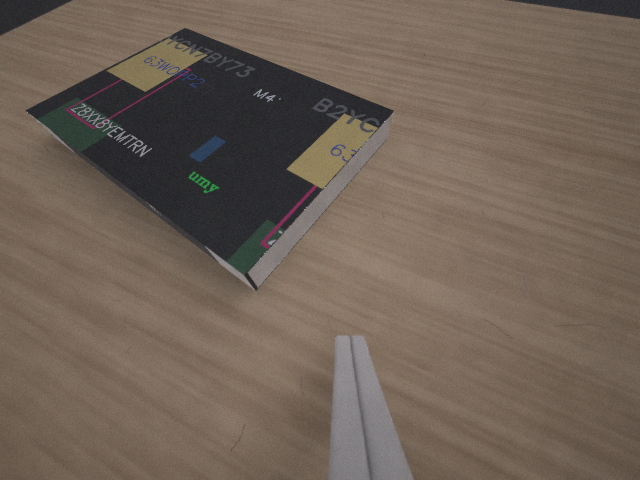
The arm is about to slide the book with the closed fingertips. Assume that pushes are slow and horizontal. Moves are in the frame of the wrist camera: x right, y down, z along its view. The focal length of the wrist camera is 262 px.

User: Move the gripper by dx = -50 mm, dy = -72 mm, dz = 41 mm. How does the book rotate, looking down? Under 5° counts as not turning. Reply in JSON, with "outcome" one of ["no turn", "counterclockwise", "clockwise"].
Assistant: {"outcome": "no turn"}
